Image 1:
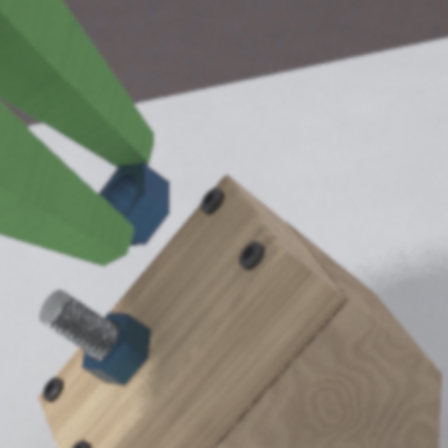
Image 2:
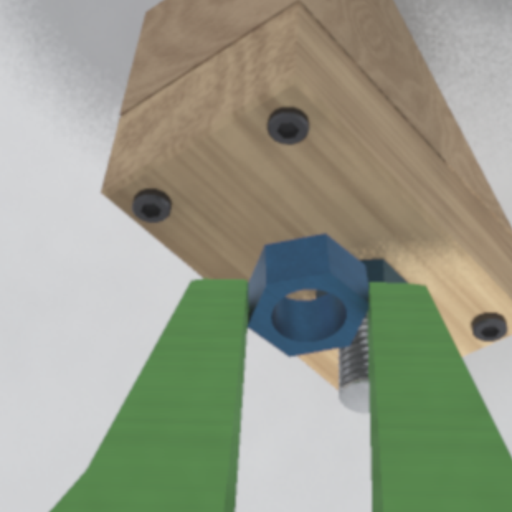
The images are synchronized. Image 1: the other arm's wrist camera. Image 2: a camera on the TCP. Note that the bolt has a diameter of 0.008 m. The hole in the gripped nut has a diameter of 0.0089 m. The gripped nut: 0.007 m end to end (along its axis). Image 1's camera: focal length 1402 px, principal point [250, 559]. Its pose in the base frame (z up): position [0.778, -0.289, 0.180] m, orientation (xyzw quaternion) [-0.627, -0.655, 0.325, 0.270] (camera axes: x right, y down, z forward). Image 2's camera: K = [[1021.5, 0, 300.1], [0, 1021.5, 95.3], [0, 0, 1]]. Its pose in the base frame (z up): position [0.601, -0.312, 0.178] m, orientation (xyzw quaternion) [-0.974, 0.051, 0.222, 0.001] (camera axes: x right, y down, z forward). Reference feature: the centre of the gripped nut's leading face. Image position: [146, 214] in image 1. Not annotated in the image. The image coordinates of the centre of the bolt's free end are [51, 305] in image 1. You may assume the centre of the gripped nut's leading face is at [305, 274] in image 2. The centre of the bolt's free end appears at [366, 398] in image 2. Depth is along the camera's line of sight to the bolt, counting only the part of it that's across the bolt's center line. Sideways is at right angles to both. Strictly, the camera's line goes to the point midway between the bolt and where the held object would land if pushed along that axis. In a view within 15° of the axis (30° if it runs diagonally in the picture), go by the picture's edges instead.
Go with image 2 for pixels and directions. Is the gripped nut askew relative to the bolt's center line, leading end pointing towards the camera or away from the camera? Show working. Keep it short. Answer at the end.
If it were straight, the gripped nut would be seen about 48° from end-on
It's seen about 45° from end-on
Its rear end leans 48 - 45 = 3° towards the camera, so its leading end points away from the camera
So: away
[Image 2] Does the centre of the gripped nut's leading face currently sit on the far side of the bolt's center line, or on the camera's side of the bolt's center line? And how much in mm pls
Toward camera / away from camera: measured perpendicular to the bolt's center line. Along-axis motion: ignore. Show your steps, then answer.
Image 2: leading end at [305, 274], bolt at [366, 398]
Image 1: leading end at [146, 214], bolt at [51, 305]
Let g be the gap along the axis, d the offset away from image 2's camera, and s the offset to the right in image 2
s ≈ -7.8 mm
In image 2 it looks -14.6 mm out along the axis: 0.81 g + 0.58 d + 0.02 s = -14.6
In image 1 it looks -23.2 mm across the axis (down is positive): 0.62 d + 0.79 s = -23.2
Solving: g = 1.8 mm, d = -27.5 mm
So: camera's side, 27.5 mm
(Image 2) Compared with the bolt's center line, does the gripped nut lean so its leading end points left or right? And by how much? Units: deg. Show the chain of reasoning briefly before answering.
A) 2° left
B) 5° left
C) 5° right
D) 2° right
Leading end at [305, 274]
10 mm back along its center line: [310, 337]
If it were straight, that would be at [303, 340]
The difference has a component of 7.2 px right
At about 8.74 px/mm, that's 7.2 / 8.74 = 0.8 mm
Its rear end leans asin(0.8 / 10) = 5° that way, so its leading end points left
So: B
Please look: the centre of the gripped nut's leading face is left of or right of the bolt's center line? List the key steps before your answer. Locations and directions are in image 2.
Leading end at [305, 274], bolt at [366, 398]
Gap along the axis ≈ 1.9 mm
Pushed straight on, it lands at [305, 262]
Its miss has a component of 59.5 px left
Scale that way ≈ 7.59 px/mm
Offset = 59.5 / 7.59 = 7.8 mm
So: left
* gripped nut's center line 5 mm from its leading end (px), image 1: [126, 201]
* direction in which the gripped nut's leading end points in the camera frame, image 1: [0.66, 0.33, 0.68]
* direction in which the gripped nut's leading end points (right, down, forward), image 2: [-0.06, -0.58, 0.82]
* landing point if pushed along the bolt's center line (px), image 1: [153, 220]
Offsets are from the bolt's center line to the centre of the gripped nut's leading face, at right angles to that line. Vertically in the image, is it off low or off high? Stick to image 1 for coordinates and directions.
High
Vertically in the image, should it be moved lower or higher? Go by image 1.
Lower
